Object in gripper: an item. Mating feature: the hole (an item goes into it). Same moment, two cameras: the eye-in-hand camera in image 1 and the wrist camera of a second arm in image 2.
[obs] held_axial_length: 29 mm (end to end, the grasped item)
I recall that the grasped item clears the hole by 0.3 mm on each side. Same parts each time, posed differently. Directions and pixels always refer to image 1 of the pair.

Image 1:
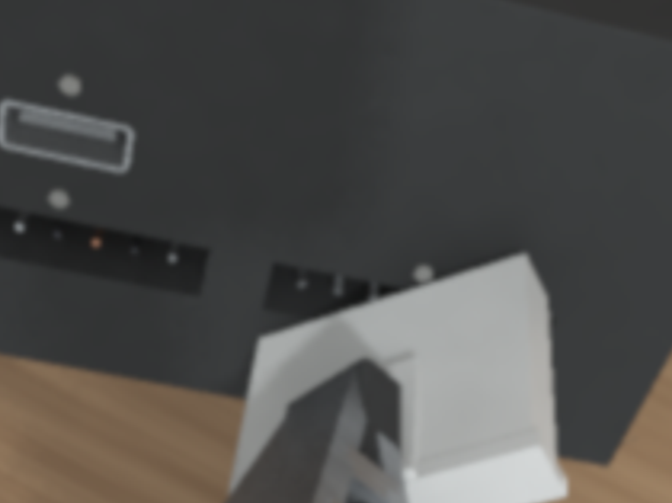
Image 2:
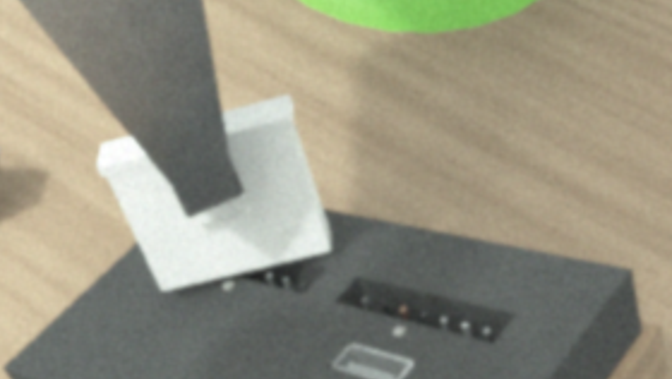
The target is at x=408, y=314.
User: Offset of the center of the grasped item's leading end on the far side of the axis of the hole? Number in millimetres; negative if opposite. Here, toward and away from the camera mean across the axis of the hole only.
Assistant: -1.8
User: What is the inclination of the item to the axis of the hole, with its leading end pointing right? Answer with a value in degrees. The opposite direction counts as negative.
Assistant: 2
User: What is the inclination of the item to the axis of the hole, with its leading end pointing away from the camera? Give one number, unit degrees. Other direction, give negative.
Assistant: 1
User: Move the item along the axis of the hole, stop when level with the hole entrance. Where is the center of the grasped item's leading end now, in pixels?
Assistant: x=400, y=302

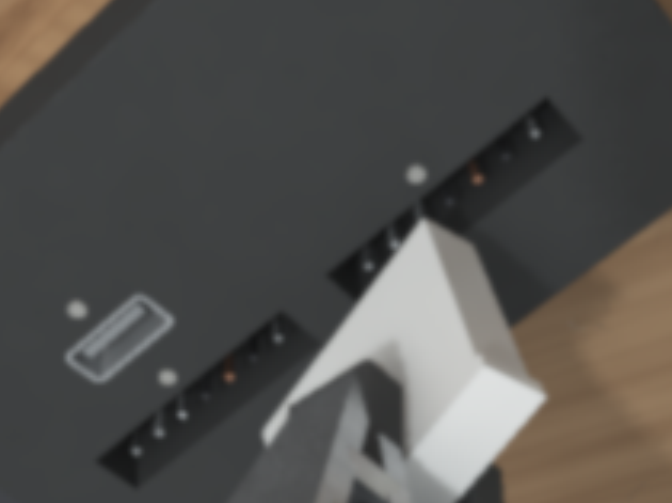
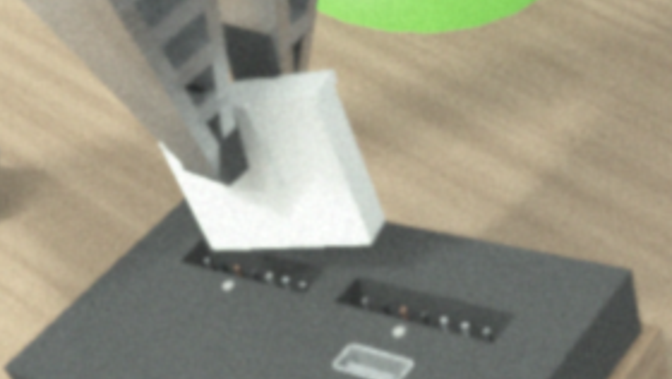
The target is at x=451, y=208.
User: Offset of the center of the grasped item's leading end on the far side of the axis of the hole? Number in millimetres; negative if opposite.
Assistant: 8.1
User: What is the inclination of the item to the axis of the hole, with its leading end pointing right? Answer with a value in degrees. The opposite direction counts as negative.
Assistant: -3
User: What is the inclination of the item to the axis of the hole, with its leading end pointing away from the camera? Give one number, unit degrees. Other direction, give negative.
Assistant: 2
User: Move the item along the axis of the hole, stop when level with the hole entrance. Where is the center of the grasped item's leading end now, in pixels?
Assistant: x=355, y=291

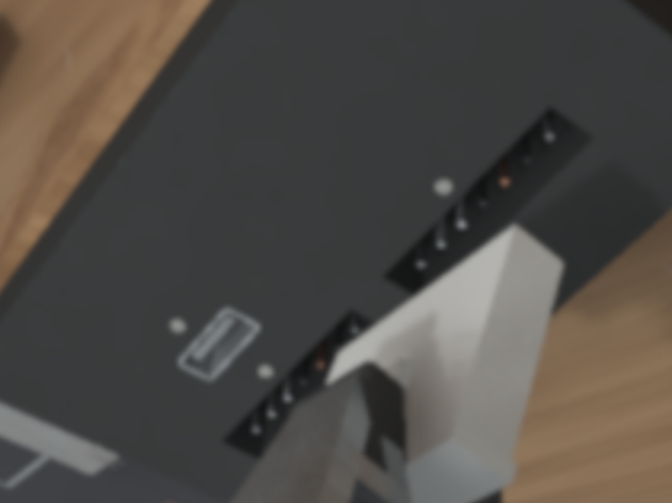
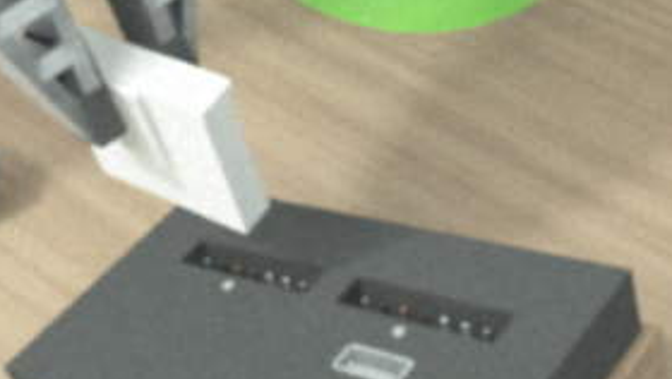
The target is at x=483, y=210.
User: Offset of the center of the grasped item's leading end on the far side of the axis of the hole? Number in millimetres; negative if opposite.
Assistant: -3.9
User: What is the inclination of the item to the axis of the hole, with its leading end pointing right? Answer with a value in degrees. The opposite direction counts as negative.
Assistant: 16
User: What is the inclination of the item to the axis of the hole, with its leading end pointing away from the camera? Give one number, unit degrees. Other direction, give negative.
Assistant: -5
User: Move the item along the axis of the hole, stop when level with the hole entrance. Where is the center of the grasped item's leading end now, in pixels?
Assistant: x=438, y=188

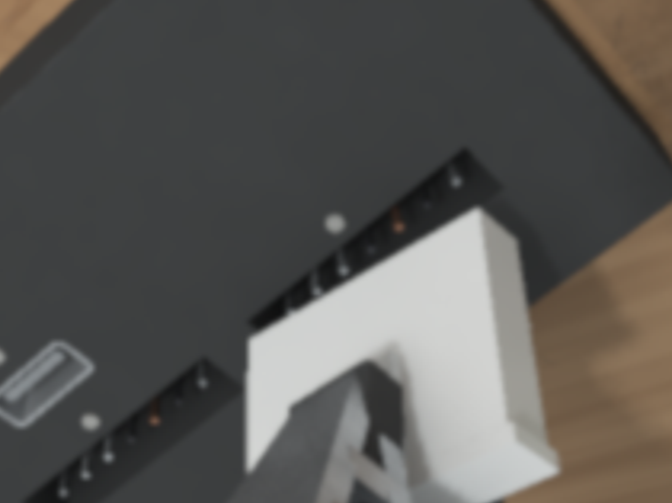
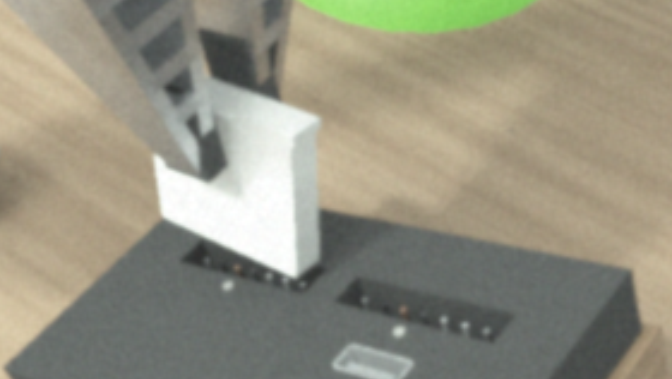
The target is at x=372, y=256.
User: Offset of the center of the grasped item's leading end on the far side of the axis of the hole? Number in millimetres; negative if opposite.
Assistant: 0.1
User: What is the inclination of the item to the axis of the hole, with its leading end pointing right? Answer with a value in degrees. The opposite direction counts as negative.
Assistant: 5
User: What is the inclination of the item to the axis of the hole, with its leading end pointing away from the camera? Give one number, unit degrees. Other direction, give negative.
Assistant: -15
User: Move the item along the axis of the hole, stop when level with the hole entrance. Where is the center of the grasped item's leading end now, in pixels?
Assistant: x=371, y=257

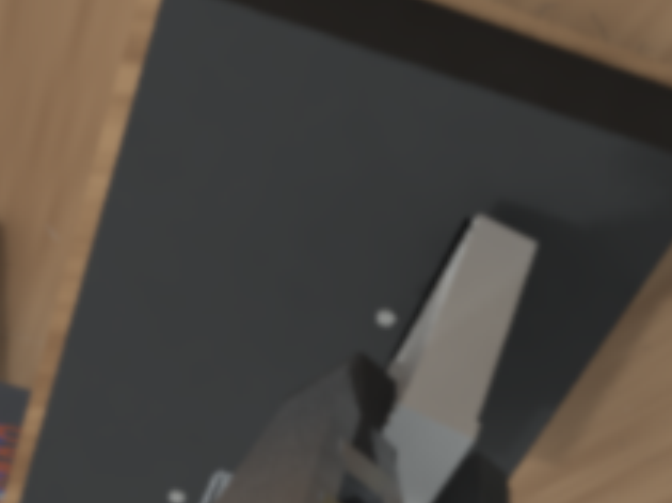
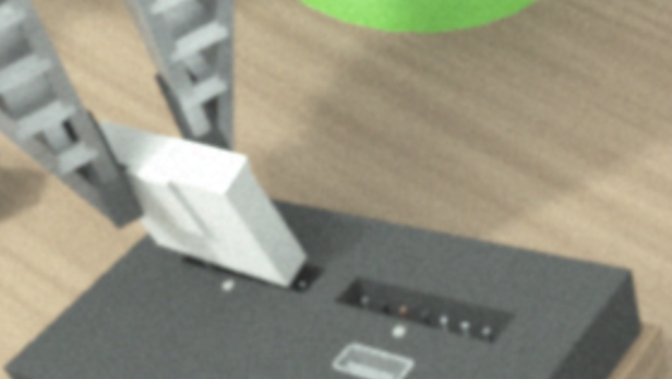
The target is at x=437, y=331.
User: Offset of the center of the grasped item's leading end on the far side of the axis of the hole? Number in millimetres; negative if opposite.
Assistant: -3.6
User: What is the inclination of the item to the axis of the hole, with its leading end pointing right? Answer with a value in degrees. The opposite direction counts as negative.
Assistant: 16
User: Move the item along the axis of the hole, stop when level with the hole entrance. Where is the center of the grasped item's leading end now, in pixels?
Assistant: x=450, y=307

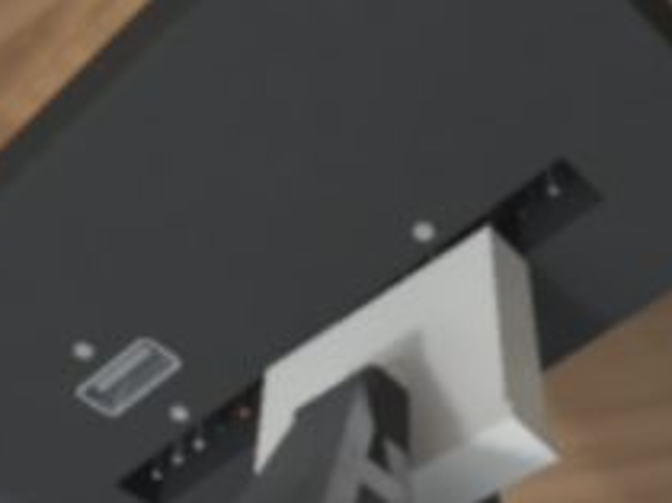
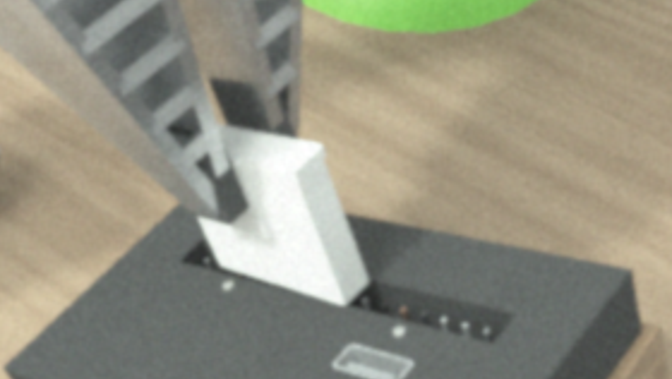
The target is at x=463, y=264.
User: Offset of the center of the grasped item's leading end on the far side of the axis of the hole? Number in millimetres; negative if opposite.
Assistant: 7.2
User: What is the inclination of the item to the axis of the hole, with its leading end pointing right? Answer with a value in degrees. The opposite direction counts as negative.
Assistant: 0
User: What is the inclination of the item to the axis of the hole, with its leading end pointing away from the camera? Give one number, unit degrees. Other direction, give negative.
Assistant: 0
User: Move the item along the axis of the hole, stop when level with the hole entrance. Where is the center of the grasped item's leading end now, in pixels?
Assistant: x=391, y=315
